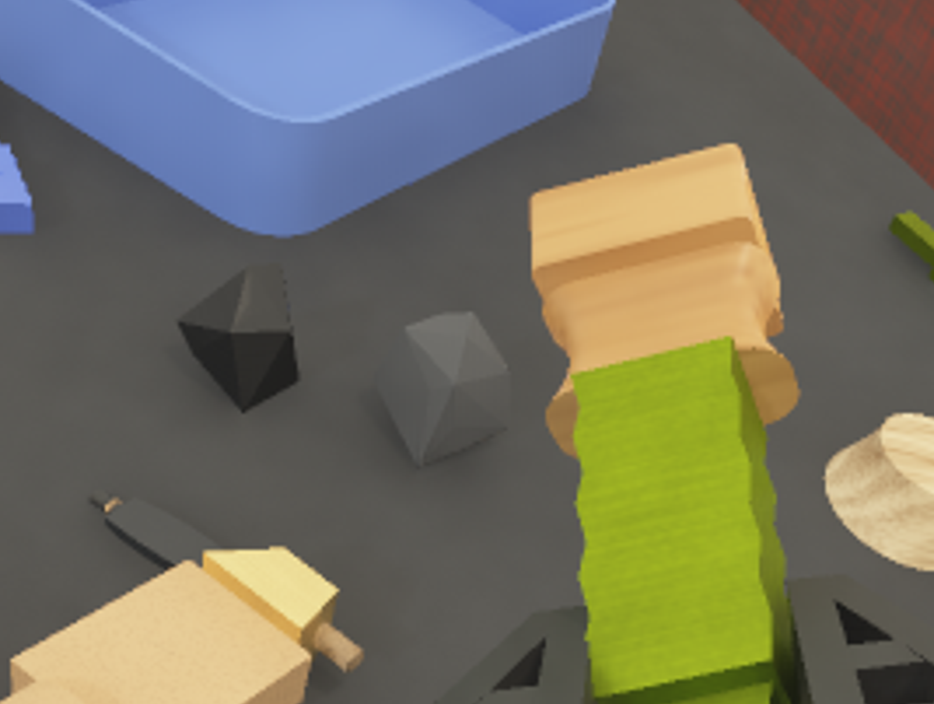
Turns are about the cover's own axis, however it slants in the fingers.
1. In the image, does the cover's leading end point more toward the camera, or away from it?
Away
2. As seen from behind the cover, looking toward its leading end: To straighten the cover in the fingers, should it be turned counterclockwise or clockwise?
Clockwise
